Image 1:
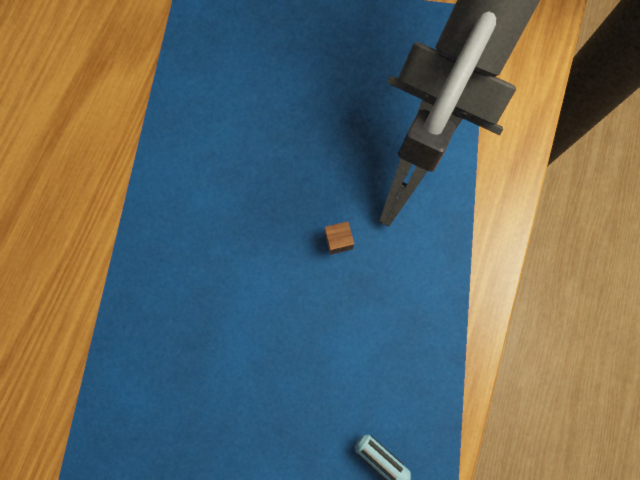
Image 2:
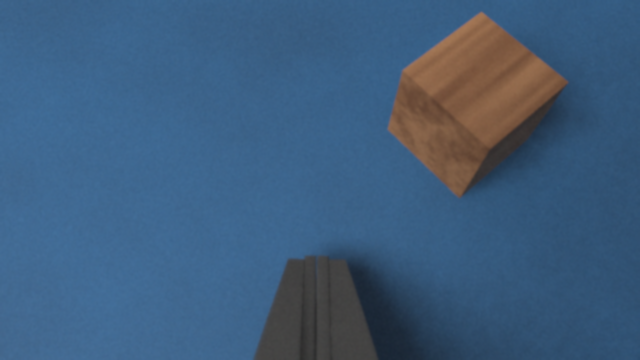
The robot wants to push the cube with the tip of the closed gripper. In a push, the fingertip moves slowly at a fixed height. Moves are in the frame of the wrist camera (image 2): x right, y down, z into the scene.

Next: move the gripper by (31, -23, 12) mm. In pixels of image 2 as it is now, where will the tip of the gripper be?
(463, 159)

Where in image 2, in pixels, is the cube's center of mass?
(470, 107)

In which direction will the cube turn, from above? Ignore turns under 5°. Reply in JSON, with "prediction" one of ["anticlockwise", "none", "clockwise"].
{"prediction": "anticlockwise"}
